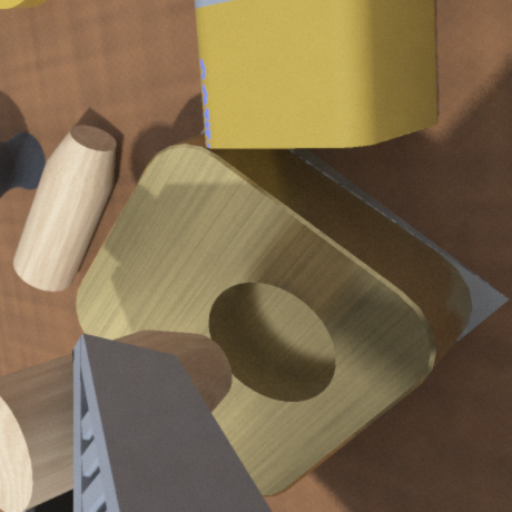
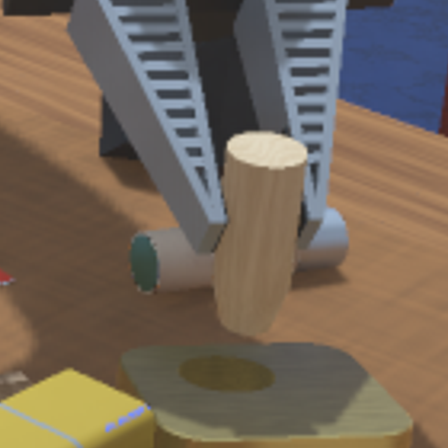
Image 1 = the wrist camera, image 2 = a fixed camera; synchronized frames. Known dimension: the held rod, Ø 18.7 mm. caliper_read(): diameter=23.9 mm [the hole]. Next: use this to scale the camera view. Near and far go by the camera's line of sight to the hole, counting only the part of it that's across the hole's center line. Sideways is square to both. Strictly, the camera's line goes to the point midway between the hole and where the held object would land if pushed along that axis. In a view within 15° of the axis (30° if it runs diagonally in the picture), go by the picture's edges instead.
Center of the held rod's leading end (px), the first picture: [202, 366]
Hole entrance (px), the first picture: [267, 342]
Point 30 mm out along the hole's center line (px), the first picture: [178, 414]
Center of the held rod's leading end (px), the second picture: [245, 322]
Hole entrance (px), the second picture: [226, 373]
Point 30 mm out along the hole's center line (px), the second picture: [235, 257]
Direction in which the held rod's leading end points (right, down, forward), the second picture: [-0.05, 0.91, 0.42]
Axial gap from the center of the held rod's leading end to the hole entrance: 14.7 mm
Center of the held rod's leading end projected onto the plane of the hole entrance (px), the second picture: [241, 379]
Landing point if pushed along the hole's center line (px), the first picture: [243, 335]
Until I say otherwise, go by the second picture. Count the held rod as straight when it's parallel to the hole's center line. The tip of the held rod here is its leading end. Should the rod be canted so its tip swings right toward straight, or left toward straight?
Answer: Right
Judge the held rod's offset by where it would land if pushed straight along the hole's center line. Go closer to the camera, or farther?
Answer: Farther.
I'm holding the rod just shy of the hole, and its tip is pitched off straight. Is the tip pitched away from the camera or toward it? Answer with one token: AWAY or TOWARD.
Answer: AWAY
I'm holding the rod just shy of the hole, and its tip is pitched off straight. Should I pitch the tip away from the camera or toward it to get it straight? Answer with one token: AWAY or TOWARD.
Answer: TOWARD
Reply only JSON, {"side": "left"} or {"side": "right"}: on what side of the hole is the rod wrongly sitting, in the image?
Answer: {"side": "right"}
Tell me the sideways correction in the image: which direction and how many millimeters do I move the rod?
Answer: Left, 3.6 mm
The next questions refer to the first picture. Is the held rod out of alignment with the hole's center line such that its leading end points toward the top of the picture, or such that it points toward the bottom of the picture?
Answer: Down
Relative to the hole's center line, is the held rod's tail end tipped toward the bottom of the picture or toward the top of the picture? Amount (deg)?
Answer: 11 degrees up
